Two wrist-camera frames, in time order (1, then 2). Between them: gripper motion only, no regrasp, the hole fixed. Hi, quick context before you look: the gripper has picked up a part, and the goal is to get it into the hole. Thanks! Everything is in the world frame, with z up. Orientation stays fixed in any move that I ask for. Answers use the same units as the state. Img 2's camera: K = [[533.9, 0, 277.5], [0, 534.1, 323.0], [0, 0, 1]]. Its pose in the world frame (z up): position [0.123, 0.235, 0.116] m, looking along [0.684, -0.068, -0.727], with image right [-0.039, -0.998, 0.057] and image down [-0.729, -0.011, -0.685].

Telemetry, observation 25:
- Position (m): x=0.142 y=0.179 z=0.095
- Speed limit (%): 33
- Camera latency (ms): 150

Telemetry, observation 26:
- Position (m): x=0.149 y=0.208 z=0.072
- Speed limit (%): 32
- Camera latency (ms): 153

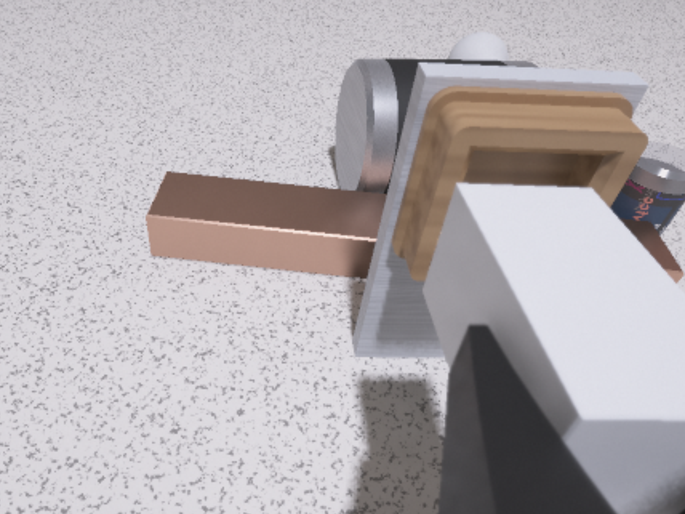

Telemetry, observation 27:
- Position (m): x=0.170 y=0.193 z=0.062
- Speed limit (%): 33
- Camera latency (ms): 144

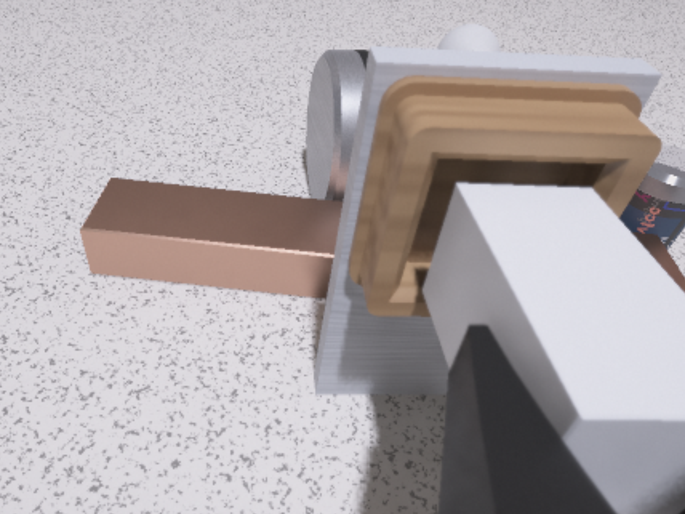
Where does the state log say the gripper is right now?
x=0.170 y=0.193 z=0.062
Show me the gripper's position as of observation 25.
x=0.142 y=0.179 z=0.095
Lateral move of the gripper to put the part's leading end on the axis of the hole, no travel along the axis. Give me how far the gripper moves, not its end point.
x=0.000 y=0.000 z=0.000
